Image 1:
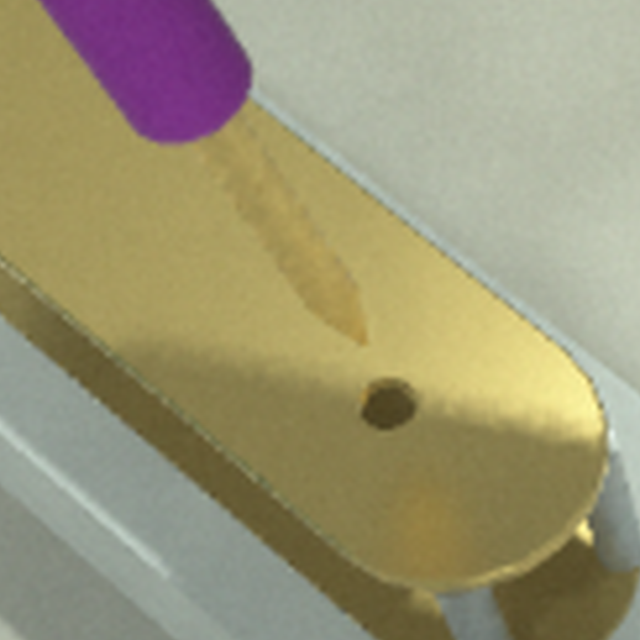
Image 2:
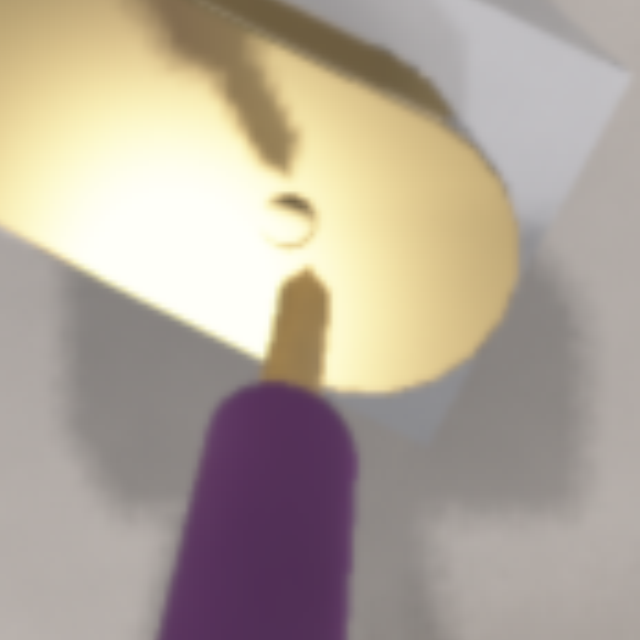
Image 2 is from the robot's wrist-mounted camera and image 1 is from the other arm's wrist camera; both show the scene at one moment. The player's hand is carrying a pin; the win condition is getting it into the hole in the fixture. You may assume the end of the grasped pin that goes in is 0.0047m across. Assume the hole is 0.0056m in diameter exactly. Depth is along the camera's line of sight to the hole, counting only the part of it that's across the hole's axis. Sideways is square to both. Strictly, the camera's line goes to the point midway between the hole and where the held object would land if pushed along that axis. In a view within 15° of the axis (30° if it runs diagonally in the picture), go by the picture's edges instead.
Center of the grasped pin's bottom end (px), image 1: (365, 343)
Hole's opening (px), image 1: (387, 403)
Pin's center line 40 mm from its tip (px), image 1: (159, 46)
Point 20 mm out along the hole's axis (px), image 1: (336, 285)
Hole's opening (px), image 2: (288, 221)
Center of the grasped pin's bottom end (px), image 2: (308, 268)
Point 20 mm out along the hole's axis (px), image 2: (314, 305)
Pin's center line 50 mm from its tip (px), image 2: (263, 567)
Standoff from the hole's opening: 11.2 mm
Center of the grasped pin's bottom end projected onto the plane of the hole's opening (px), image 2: (294, 223)
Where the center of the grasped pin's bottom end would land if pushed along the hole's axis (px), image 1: (392, 406)

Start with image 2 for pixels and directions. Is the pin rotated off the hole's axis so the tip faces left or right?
Right

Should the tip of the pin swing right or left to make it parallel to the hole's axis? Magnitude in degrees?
Left, 9 degrees
